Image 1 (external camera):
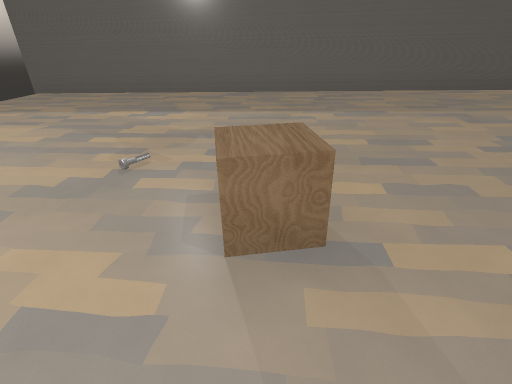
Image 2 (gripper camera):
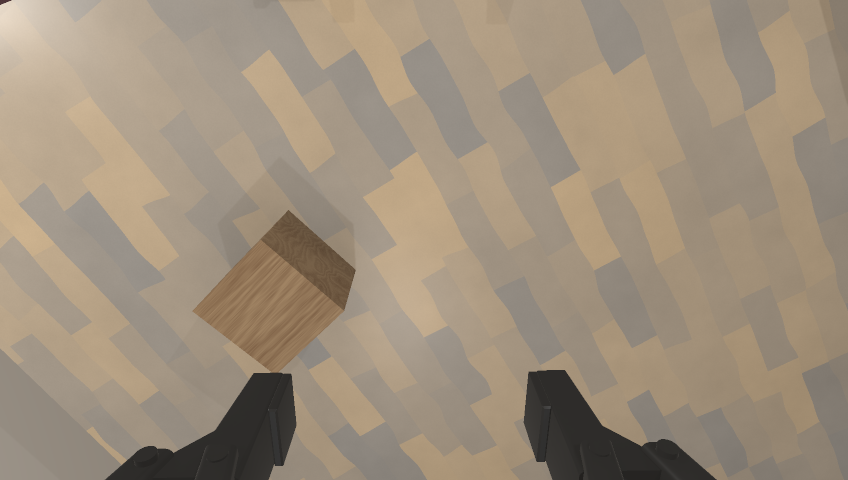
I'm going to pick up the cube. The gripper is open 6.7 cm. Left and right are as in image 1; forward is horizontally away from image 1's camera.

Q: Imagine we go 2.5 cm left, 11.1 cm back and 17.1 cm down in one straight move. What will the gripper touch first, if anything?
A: The cube
